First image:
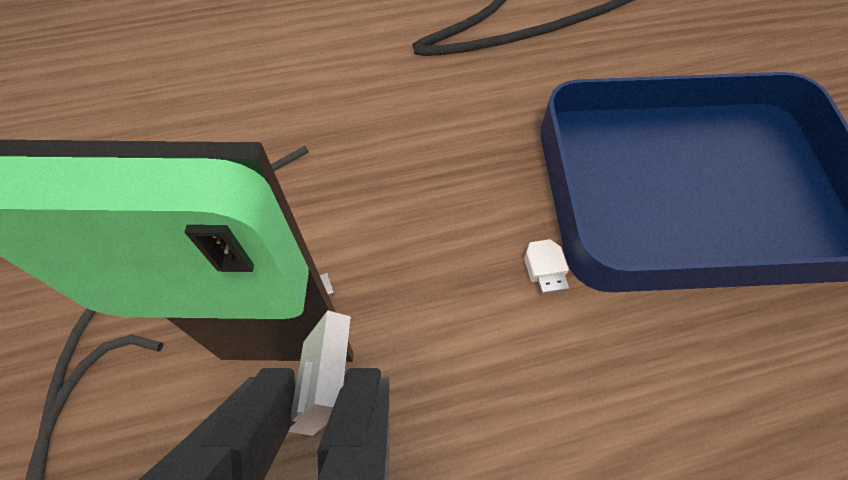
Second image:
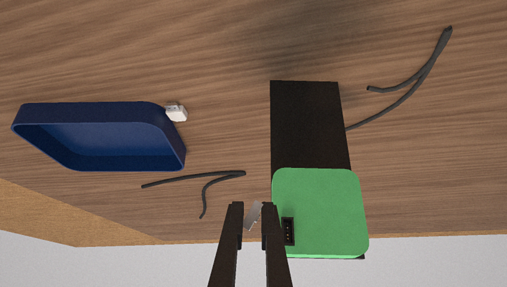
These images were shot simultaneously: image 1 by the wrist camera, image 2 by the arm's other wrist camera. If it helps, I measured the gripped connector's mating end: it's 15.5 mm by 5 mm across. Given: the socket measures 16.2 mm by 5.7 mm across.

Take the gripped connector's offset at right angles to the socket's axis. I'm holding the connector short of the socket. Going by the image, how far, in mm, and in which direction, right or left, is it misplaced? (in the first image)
24.6 mm, right

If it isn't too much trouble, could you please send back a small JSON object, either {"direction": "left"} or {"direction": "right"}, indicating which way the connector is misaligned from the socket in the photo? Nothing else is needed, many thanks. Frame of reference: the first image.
{"direction": "right"}

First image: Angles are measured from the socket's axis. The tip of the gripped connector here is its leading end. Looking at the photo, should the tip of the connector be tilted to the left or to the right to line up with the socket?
To the left.

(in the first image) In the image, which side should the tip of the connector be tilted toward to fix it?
Left

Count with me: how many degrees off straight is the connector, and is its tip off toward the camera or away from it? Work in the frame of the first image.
10 degrees, away from the camera.

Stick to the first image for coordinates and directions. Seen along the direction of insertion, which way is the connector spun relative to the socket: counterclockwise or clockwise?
It's spun clockwise.

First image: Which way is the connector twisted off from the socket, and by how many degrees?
Clockwise, 29°

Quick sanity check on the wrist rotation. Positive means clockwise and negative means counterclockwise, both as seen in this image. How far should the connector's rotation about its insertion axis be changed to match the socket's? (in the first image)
-29°

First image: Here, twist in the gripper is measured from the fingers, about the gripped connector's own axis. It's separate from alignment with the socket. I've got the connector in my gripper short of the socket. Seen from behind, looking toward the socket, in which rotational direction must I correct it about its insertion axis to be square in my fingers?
Counter-clockwise

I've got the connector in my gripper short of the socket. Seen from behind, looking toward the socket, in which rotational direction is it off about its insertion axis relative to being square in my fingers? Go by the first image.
Clockwise

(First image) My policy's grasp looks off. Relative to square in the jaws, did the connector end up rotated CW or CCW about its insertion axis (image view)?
CW
